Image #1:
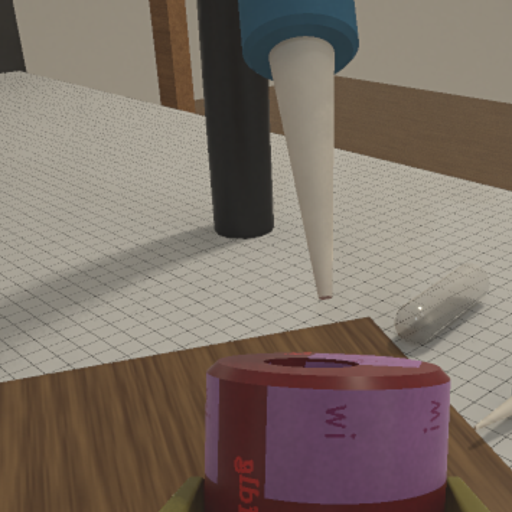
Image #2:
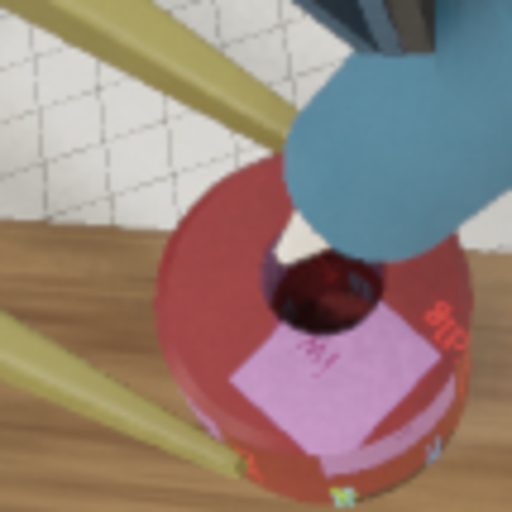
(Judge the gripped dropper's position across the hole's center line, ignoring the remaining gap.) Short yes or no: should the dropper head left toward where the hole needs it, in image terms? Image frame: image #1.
Yes
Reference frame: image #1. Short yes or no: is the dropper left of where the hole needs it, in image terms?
No
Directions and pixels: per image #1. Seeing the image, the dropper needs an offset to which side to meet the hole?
The left
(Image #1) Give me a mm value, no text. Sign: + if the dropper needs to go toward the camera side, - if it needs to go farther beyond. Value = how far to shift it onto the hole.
-3.0
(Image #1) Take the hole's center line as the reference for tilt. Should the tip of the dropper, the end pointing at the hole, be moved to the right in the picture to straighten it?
No
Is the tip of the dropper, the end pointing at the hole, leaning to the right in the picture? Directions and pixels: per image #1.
Yes
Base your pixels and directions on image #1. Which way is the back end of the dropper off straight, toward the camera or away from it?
Away from the camera, by 15°.
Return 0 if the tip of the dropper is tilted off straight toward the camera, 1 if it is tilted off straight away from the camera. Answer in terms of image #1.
0
